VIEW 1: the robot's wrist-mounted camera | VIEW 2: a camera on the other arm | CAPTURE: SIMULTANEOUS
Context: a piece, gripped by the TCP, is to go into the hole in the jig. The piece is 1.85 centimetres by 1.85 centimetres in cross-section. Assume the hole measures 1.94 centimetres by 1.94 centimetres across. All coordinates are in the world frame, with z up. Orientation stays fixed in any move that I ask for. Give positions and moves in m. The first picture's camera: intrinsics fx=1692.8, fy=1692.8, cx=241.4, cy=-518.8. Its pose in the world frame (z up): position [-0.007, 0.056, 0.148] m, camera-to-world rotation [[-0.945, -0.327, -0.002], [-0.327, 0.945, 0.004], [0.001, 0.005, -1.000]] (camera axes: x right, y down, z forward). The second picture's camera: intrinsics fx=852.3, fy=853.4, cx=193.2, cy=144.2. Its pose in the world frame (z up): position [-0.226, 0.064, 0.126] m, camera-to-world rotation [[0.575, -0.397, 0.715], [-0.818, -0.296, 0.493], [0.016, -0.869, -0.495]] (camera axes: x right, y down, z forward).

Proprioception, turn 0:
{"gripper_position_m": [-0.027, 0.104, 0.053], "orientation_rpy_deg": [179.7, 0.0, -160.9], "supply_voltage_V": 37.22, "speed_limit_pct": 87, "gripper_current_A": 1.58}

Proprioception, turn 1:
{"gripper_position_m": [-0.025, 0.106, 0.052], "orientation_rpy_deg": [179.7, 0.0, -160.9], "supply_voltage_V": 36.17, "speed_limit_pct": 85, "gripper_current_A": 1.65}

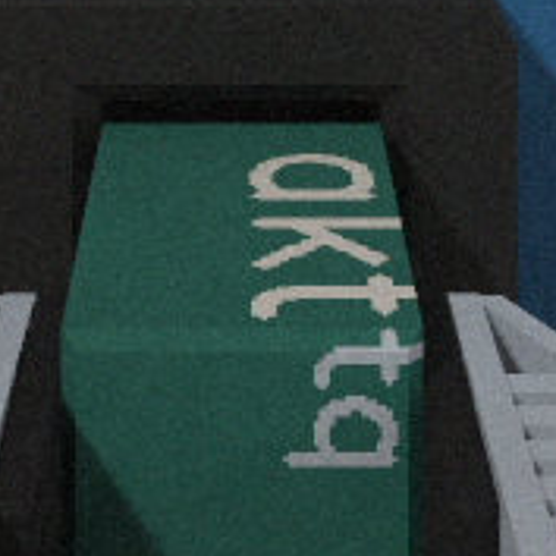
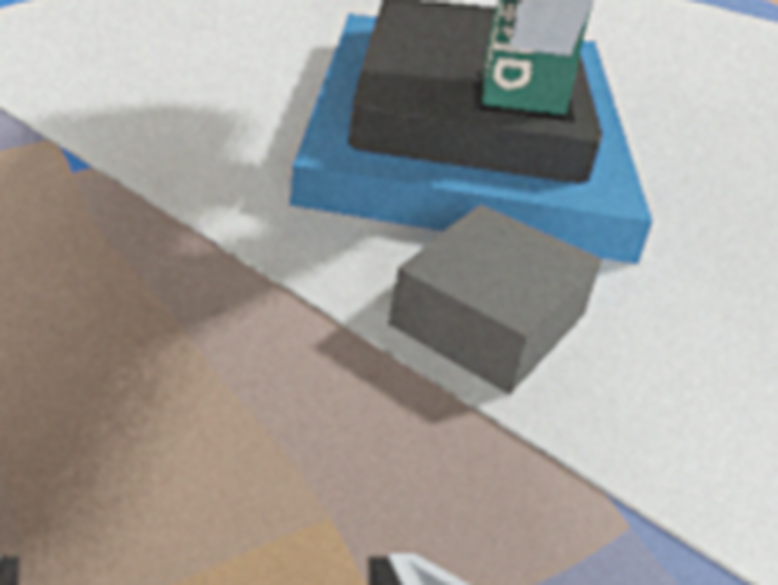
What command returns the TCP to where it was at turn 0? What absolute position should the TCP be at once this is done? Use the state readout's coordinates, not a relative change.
[-0.027, 0.104, 0.053]

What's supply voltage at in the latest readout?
36.17 V
